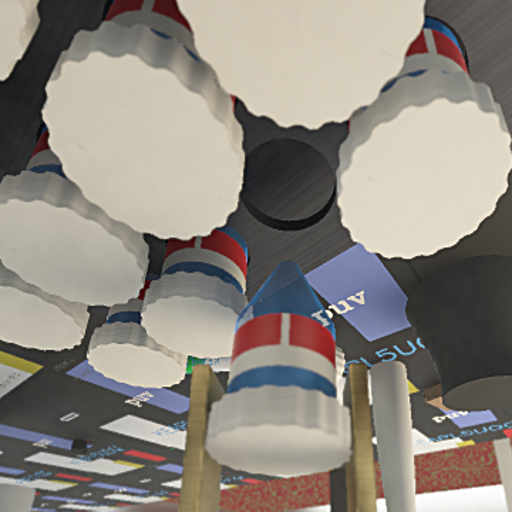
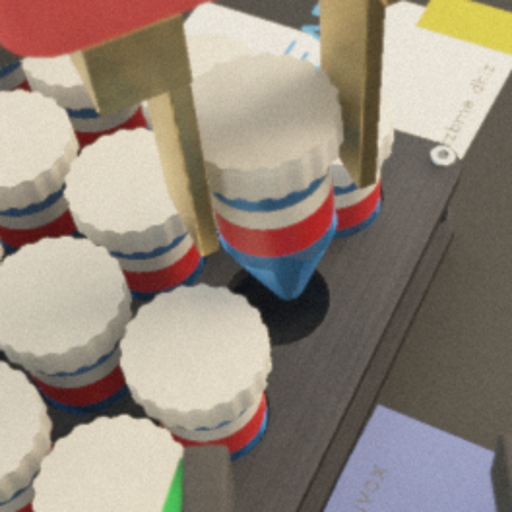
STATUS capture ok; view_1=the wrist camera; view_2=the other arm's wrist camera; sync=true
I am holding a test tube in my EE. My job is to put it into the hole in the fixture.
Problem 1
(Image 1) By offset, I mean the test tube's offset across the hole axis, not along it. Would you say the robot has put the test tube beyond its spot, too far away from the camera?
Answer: Yes
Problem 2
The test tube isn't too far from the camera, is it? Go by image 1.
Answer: Yes, it is.
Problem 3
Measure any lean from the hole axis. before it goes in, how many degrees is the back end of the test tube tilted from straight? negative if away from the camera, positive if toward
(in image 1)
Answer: +4°
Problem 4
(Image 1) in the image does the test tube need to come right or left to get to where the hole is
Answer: left
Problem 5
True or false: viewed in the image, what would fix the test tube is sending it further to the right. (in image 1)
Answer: False
